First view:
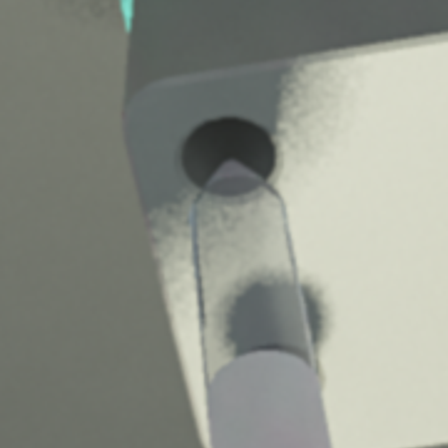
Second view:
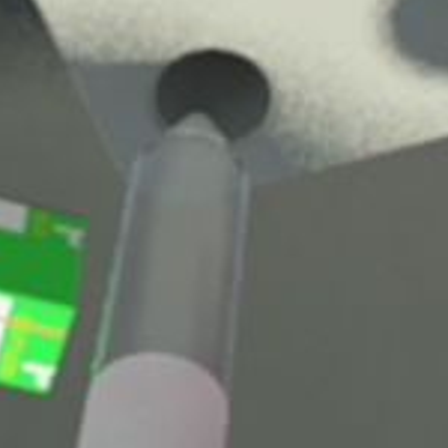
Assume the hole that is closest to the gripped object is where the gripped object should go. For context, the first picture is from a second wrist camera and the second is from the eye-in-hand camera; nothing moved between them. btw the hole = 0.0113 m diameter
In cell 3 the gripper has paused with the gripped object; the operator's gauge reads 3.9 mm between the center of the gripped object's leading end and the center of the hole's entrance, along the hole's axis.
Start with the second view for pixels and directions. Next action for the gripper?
Tilt the gripped object's tail end 2.9° to the right and 2.7° away from the viewer, pivoting on its tip. Shift the gripped object 1.3 mm to the right. Then guide it straight in.
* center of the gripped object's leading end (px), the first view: [231, 170]
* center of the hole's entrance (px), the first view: [229, 161]
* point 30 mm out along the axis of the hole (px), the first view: [234, 326]
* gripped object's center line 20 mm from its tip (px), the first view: [245, 272]
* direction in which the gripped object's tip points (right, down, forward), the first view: [-0.11, -0.53, 0.84]
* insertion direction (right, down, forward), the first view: [-0.06, -0.56, 0.83]
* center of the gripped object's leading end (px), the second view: [197, 125]
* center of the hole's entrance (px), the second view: [212, 101]
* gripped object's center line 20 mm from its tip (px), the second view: [179, 252]
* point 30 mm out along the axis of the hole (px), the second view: [204, 309]
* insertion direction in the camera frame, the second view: [0.08, -0.60, 0.80]
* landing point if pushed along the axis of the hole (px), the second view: [199, 101]
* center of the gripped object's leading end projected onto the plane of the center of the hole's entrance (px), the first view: [230, 151]
